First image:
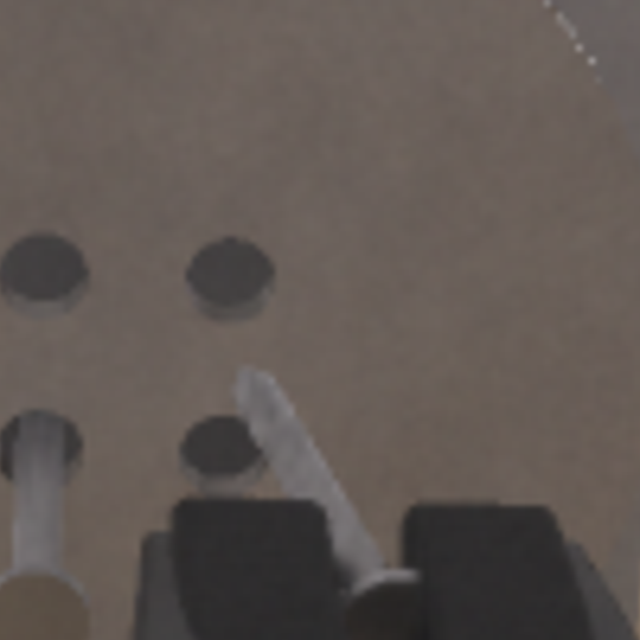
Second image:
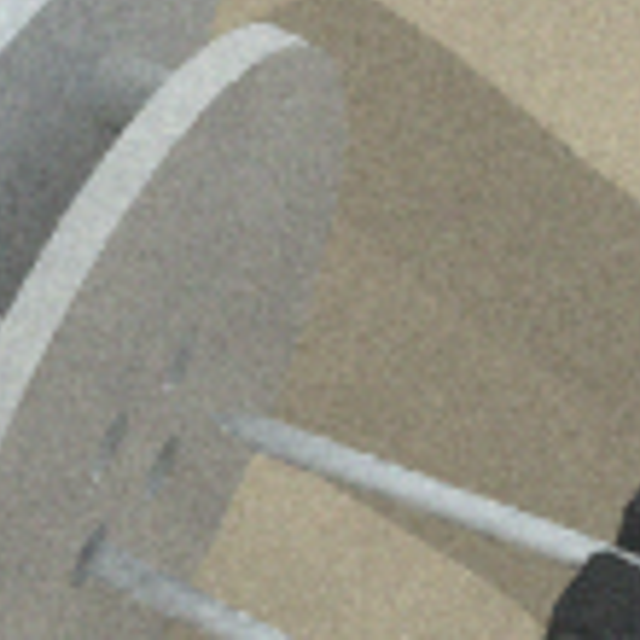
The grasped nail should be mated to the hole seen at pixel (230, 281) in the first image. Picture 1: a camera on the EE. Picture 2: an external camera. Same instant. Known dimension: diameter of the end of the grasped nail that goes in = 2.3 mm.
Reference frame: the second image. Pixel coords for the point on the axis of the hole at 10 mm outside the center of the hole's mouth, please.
(329, 432)
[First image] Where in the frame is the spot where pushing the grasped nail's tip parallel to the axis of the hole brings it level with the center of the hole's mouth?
(240, 355)
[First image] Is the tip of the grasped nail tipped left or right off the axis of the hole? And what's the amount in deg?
left, 8.6°
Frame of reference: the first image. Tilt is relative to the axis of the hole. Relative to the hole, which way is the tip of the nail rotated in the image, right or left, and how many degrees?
Left, 8.6 degrees
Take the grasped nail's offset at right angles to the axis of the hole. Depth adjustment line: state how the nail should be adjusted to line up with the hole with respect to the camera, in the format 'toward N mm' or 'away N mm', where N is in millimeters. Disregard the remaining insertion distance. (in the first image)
toward 4.0 mm
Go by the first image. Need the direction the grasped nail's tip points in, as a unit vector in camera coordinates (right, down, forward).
[-0.06, -0.41, 0.91]
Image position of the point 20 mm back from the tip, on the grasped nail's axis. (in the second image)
(525, 533)
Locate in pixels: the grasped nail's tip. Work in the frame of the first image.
(242, 370)
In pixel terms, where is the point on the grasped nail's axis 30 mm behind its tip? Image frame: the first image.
(381, 608)
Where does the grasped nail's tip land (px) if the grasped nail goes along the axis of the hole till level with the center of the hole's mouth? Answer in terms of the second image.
(178, 399)
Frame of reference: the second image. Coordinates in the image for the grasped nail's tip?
(208, 415)
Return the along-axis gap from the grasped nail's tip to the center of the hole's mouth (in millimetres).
2.1 mm
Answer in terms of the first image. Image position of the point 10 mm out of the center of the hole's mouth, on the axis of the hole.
(240, 347)
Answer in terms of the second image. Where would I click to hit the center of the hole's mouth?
(182, 359)
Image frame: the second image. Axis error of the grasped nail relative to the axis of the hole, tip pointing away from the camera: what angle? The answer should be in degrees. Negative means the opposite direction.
-6.0
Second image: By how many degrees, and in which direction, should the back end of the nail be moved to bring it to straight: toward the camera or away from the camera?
6.0°, toward the camera
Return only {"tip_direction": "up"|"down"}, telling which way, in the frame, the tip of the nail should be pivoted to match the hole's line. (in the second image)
{"tip_direction": "up"}
